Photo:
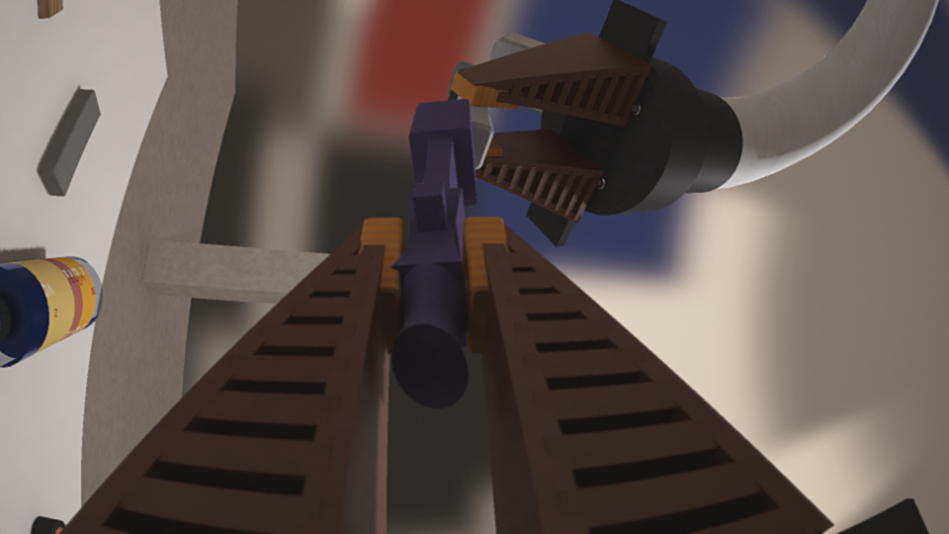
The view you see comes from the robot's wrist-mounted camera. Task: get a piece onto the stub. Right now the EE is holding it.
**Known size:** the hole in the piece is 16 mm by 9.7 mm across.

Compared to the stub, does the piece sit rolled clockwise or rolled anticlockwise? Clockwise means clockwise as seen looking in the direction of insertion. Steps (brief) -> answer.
Across its leading end, its midline runs from (421, 137) to (472, 132)
Matched to the stub, that would run from (421, 128) to (471, 141)
So it's rolled about 22° anticlockwise
So: Anticlockwise
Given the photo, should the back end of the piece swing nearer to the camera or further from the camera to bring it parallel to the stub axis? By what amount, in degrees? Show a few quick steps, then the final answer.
If it were straight, the piece would be seen about 23° from end-on
It's seen about 22° from end-on
Its back end leans 23 - 22 = 1° nearer to the camera, so its leading end points further from the camera
So: 1 degree further
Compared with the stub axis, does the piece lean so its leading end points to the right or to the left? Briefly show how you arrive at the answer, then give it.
Leading end at (446, 135)
50 mm back along its center line: (439, 236)
If it were straight, that would be at (450, 239)
The difference has a component of 11.4 px to the left
At about 5.32 px/mm, that's 11.4 / 5.32 = 2.1 mm
Its back end leans asin(2.1 / 50) = 2° that way, so its leading end points to the right
So: Right
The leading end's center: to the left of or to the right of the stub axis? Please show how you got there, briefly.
Leading end at (446, 135), stub at (473, 147)
Gap along the axis ≈ 0.6 mm
Pushed straight on, it lands at (446, 134)
Its miss has a component of 25.8 px to the left
Scale that way ≈ 3.56 px/mm
Offset = 25.8 / 3.56 = 7.2 mm
So: Left
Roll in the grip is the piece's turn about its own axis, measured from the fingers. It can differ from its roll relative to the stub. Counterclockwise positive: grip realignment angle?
-7°
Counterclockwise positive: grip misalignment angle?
+7°
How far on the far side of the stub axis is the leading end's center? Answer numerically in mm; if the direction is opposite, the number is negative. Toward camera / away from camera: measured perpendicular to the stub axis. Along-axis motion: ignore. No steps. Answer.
-5.0
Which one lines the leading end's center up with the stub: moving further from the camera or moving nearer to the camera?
Further
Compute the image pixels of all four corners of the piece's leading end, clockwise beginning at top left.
(416, 103), (469, 98), (475, 165), (425, 169)
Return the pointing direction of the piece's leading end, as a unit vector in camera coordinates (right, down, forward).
[0.00, -0.62, 0.78]
